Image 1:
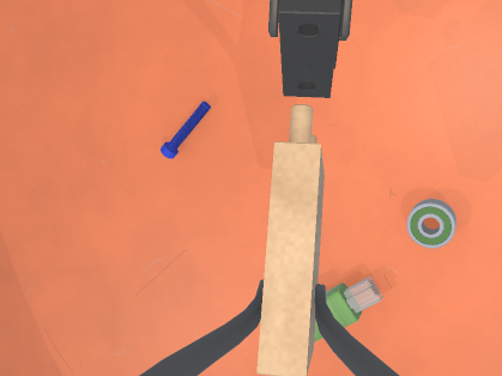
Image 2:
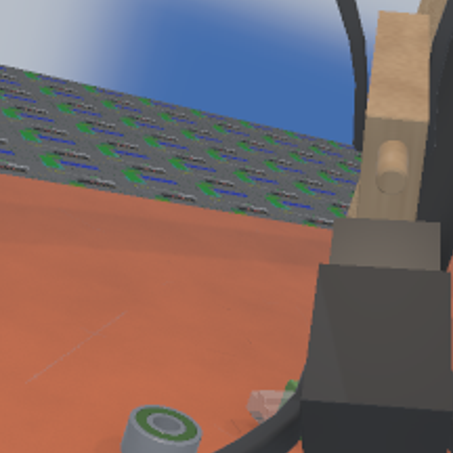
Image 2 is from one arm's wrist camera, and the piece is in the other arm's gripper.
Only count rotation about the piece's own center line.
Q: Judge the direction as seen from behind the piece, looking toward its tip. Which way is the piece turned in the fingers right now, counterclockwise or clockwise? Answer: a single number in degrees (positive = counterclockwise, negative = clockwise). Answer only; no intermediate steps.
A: 3
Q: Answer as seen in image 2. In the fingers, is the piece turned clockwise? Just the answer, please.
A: yes
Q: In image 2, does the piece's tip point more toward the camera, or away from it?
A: toward
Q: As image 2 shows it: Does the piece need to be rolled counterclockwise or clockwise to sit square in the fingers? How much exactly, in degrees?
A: counterclockwise, 3°
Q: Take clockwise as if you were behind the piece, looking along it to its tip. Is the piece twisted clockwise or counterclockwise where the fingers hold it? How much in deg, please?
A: counterclockwise, 3°
